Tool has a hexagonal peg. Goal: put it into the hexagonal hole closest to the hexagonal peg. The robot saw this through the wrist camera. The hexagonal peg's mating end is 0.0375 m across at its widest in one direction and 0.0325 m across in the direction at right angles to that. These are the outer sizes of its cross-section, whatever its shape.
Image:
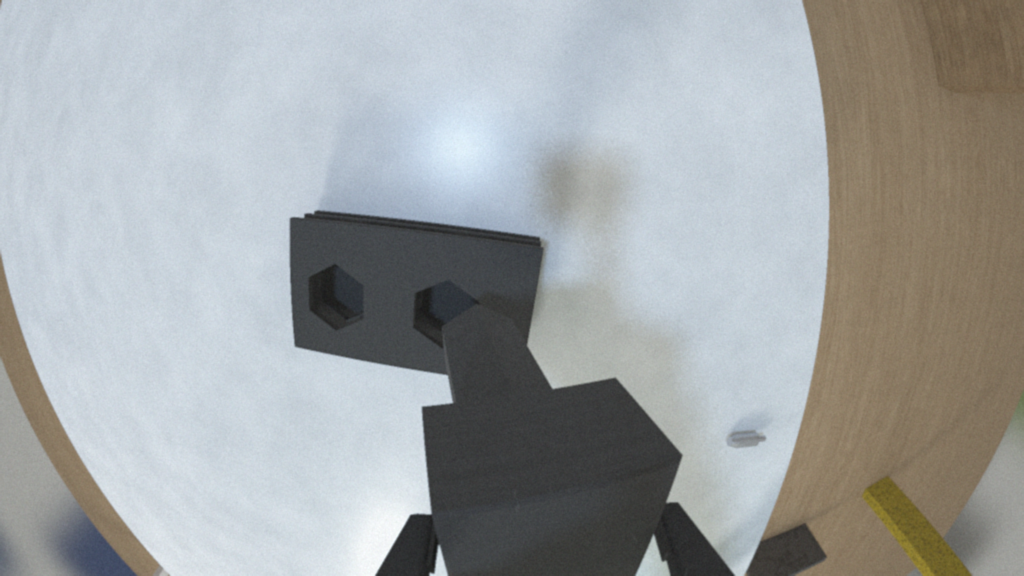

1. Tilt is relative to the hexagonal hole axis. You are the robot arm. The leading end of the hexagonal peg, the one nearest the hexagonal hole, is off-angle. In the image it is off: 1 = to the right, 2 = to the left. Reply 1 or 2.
2

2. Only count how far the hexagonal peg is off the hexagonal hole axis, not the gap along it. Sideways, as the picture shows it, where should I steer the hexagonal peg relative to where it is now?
Further left

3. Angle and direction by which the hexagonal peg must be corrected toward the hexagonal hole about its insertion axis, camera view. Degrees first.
8.9° clockwise
